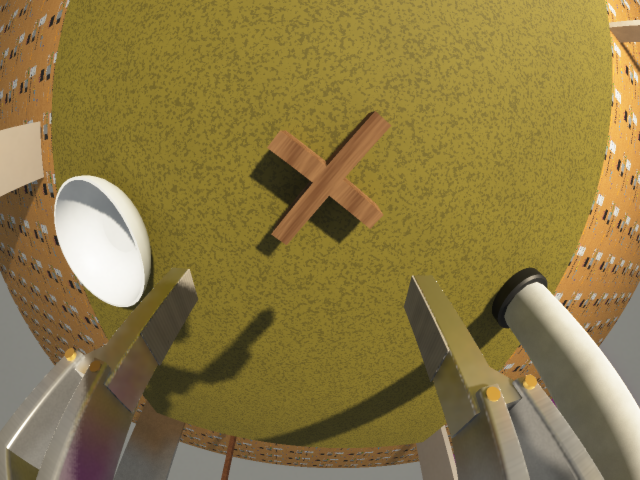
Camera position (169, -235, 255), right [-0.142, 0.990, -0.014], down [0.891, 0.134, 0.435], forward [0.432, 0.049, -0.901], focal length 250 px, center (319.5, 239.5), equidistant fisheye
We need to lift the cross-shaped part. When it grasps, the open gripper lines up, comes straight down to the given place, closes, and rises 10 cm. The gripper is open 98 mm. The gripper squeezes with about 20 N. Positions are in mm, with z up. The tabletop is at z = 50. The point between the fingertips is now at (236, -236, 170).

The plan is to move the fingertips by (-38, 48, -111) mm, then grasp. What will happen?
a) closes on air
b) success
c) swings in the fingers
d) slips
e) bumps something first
e

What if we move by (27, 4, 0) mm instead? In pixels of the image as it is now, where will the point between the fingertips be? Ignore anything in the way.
(300, 334)

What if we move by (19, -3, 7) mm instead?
(285, 331)
